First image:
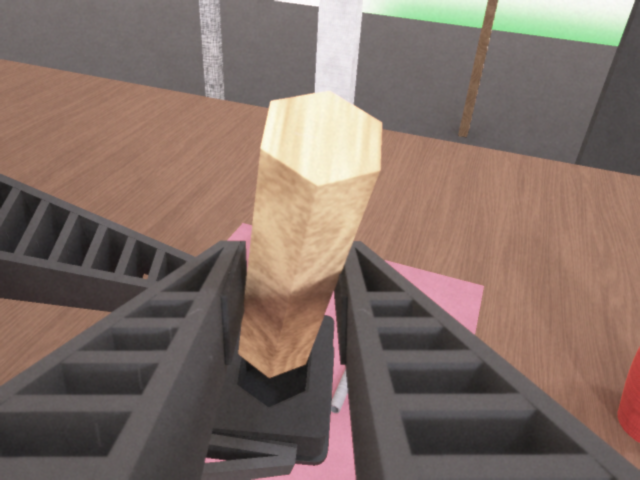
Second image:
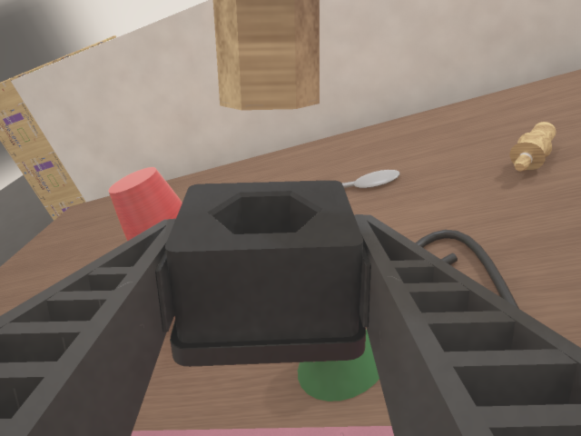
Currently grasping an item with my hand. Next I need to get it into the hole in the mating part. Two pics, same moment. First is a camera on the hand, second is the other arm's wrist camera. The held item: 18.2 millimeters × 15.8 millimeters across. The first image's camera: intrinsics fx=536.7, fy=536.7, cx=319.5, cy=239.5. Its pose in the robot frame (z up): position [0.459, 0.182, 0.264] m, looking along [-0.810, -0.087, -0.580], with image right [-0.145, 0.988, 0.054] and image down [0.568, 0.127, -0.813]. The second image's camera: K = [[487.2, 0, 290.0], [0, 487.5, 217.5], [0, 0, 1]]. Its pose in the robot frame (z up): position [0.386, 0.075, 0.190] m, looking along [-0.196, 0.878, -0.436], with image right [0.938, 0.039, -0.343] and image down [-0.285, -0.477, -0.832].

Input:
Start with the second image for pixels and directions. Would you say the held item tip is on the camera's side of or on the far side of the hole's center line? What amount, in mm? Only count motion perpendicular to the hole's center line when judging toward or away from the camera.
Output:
far side, 0.8 mm
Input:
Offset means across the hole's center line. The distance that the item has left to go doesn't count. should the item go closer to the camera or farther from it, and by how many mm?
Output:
closer to the camera, 0.8 mm
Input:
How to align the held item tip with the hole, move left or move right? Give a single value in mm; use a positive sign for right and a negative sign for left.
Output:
-1.6
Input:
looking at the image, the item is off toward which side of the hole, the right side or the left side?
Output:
the right side
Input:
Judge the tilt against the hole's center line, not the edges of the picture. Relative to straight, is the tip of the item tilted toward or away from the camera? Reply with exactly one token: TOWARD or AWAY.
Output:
TOWARD
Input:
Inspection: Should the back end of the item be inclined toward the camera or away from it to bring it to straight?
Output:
The back end should be inclined 6° toward the camera.
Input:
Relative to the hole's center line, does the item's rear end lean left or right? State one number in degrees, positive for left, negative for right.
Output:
0
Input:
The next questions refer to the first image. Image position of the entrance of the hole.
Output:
(273, 367)
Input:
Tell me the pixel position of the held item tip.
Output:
(274, 341)
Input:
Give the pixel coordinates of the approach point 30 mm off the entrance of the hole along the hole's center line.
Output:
(271, 317)
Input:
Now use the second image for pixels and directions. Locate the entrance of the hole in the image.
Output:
(265, 210)
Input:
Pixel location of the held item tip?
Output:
(269, 104)
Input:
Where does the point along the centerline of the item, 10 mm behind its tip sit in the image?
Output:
(267, 46)
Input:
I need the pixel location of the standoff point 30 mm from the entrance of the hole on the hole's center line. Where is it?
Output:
(258, 53)
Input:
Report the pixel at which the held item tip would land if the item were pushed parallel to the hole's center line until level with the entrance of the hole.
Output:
(273, 208)
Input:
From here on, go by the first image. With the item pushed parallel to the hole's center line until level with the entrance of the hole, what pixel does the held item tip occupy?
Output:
(275, 373)
